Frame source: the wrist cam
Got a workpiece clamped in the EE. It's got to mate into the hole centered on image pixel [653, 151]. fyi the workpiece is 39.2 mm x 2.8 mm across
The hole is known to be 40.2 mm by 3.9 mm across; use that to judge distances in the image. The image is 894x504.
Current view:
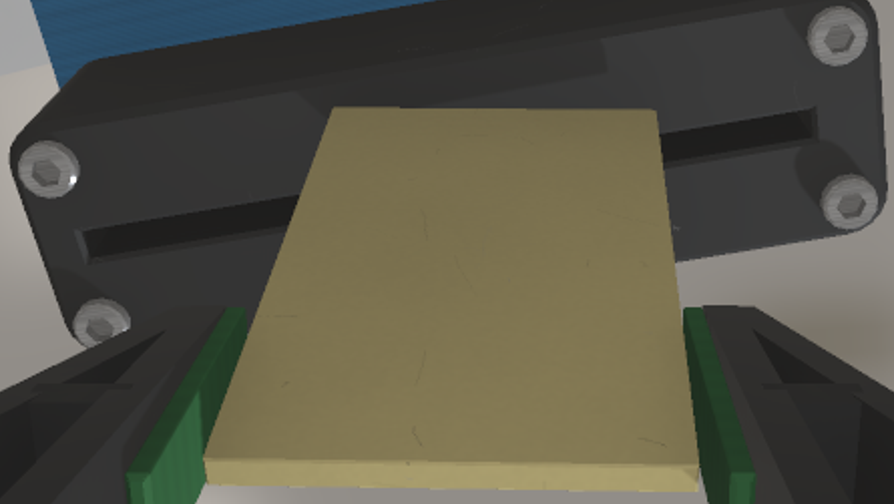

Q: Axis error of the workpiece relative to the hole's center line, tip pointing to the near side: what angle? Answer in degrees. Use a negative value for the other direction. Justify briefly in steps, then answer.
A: Tip at (494, 118)
50 mm back along its center line: (464, 359)
If it were straight, that would be at (498, 306)
The difference has a component of 48.2 px to the far side
At about 10.03 px/mm, that's 48.2 / 10.03 = 4.8 mm
Its tail end leans asin(4.8 / 50) = 6° that way, so its tip points to the near side
Answer: +6

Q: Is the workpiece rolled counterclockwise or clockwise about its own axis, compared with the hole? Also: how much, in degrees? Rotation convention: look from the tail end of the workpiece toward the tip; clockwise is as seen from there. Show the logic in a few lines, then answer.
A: Across its tip, its midline runs from (334, 117) to (655, 119)
Matched to the hole, that would run from (338, 140) to (654, 96)
So it's rolled about 9° clockwise
Answer: 9 deg clockwise

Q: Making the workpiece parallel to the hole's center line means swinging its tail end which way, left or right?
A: Right

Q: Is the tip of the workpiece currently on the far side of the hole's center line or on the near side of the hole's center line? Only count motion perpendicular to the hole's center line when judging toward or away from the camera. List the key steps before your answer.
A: Tip at (494, 118), hole at (653, 151)
Gap along the axis ≈ 1.5 mm
Pushed straight in, it lands at (494, 114)
Its miss has a component of 65.7 px to the near side
Scale that way ≈ 7.59 px/mm
Offset = 65.7 / 7.59 = 8.7 mm
Answer: Near side

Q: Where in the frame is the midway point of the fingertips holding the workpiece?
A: (465, 347)

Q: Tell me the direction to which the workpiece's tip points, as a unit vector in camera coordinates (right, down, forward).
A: [0.02, -0.51, 0.86]

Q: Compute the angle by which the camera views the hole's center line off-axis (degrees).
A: 22
